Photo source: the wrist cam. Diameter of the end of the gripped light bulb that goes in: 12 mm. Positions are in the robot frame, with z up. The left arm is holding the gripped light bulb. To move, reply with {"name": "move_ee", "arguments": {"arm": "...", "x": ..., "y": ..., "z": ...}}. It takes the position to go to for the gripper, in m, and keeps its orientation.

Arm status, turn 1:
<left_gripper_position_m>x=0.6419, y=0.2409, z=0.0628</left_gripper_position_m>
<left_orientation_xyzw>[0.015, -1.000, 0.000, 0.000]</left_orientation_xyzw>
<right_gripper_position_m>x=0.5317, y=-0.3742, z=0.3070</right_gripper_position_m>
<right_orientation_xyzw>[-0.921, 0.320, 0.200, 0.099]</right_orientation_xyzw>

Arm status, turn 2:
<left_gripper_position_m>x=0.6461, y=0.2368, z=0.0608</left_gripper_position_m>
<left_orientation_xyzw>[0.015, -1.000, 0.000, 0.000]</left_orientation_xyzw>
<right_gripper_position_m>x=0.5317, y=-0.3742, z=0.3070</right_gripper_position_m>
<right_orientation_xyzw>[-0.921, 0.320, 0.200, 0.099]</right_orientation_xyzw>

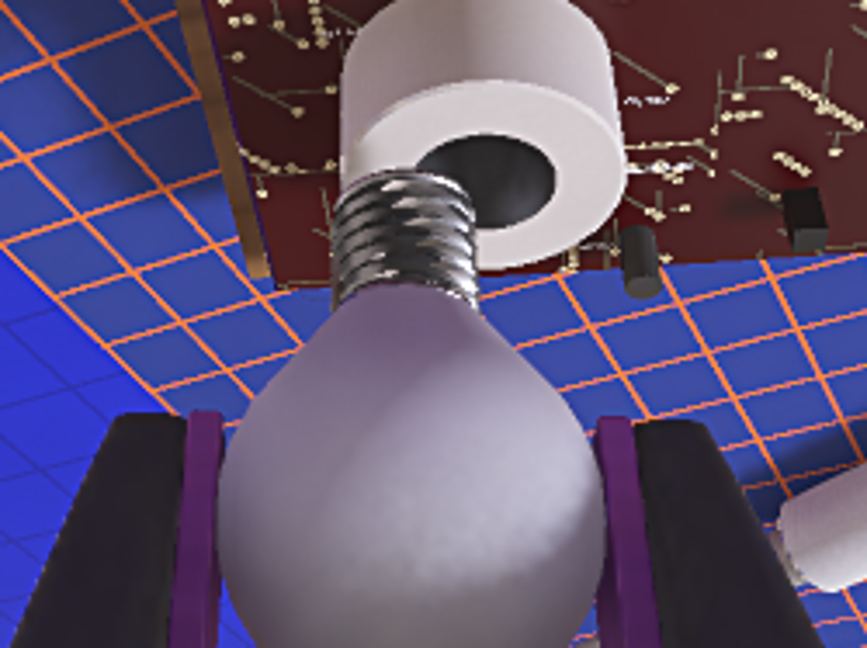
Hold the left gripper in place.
{"name": "move_ee", "arguments": {"arm": "left", "x": 0.6461, "y": 0.2368, "z": 0.0608}}
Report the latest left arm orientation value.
[0.015, -1.000, 0.000, 0.000]
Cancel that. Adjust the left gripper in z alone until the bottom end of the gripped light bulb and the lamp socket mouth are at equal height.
{"name": "move_ee", "arguments": {"arm": "left", "x": 0.6461, "y": 0.2368, "z": 0.0539}}
